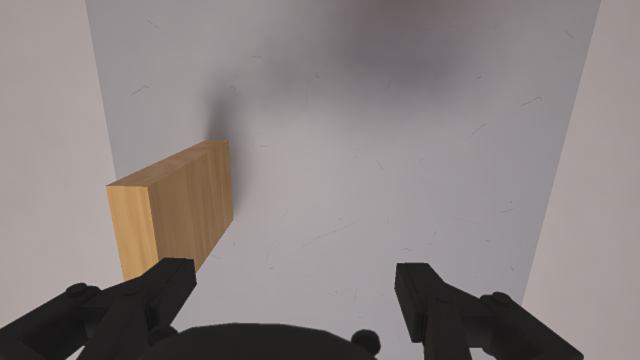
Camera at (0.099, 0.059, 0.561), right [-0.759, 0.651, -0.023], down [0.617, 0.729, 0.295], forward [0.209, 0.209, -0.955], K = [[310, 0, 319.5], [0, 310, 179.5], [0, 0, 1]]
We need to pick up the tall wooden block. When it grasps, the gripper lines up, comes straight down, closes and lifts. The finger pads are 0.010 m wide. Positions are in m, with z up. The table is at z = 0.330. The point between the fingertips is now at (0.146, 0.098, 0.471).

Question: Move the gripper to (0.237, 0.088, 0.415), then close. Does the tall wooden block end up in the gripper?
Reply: No.

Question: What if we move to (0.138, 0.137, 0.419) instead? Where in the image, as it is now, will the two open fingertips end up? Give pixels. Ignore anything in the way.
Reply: (302, 255) and (432, 258)

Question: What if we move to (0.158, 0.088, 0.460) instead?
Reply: (167, 254) and (348, 257)
